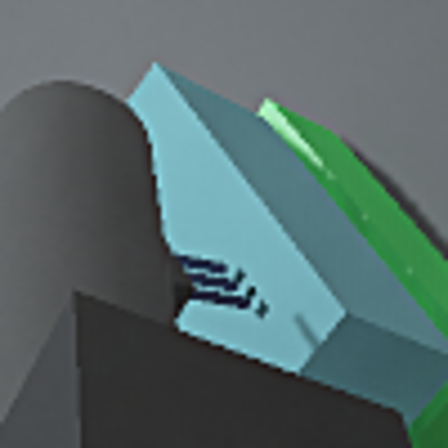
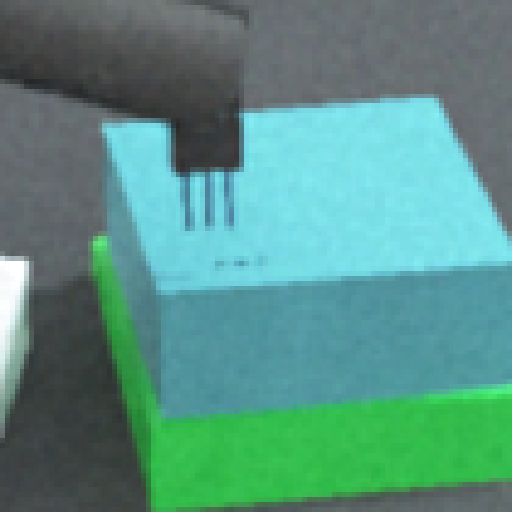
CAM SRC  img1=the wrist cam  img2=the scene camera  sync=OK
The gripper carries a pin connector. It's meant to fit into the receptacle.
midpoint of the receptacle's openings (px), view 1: (250, 293)
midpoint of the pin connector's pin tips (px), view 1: (236, 286)
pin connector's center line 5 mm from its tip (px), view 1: (190, 277)
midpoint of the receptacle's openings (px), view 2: (240, 262)
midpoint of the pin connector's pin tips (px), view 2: (209, 228)
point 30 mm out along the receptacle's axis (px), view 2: (237, 31)
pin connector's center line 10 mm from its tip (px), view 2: (206, 147)
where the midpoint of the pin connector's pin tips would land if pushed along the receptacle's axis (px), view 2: (210, 271)
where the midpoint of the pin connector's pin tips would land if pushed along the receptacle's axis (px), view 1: (280, 304)
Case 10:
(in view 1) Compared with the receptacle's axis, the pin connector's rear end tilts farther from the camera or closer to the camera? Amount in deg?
4.2 degrees farther
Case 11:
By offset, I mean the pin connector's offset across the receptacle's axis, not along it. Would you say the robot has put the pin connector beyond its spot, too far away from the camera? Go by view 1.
No
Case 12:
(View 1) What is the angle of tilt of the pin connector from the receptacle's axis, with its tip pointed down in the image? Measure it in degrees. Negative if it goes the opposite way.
-9.3
